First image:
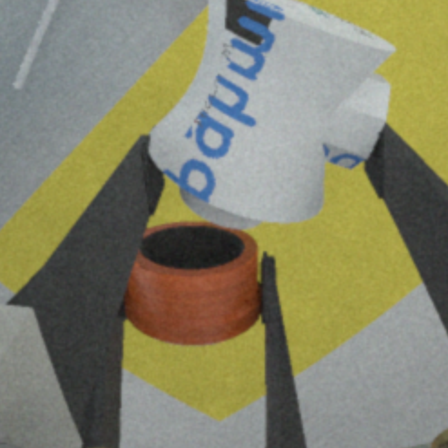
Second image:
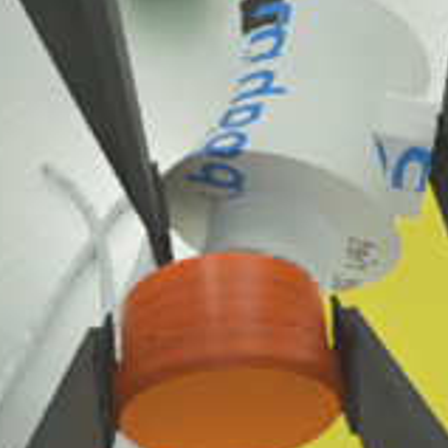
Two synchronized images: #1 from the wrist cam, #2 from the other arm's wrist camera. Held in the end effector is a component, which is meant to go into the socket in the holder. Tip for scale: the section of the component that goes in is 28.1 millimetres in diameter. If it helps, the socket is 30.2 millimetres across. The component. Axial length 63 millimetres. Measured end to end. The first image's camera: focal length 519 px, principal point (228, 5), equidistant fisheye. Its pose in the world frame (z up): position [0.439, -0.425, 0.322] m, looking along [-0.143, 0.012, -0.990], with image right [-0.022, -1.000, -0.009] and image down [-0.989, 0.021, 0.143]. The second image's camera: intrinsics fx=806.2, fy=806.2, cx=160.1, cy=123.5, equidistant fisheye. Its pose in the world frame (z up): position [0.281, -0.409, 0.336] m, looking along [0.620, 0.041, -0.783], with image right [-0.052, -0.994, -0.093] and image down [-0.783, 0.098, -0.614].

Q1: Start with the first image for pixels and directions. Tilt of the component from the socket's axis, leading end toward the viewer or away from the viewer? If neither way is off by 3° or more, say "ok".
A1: Away
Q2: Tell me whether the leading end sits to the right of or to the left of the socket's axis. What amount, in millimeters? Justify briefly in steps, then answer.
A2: Leading end at (221, 202), socket at (191, 245)
Gap along the axis ≈ 11.8 mm
Pushed straight in, it lands at (221, 237)
Its miss has a component of 29.7 px to the right
Scale that way ≈ 3.29 px/mm
Offset = 29.7 / 3.29 = 9.0 mm
Answer: Right, 9.0 mm
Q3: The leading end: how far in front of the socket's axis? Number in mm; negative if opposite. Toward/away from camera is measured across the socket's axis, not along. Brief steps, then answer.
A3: The first image: leading end at (221, 202), socket at (191, 245)
The second image: leading end at (260, 281), socket at (221, 312)
Let g be the gap along the axis, d the offset away from the first image's camera, and s the offset to the right in the first image
s ≈ 9.0 mm
In the first image it looks 13.2 mm out along the axis: 0.9 g + 0.44 d - 0.01 s = 13.2
In the second image it looks 6.1 mm out along the axis: 0.83 g - 0.55 d - 0.03 s = 6.1
Solving: g = 11.8 mm, d = 6.2 mm
Answer: -6.2
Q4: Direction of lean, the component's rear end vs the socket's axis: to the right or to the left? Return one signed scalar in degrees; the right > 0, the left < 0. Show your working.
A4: Leading end at (221, 202)
50 mm back along its center line: (284, 55)
If it were straight, that would be at (220, 40)
The difference has a component of 60.7 px to the right
At about 3.51 px/mm, that's 60.7 / 3.51 = 17.3 mm
Its rear end leans asin(17.3 / 50) = 20° that way, so its leading end points to the left
Answer: 20
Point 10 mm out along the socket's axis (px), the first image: (191, 215)
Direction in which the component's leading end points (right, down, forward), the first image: [-0.35, 0.93, 0.13]
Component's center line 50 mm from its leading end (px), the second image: (312, 104)
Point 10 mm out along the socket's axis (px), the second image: (218, 272)
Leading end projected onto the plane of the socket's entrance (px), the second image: (265, 327)
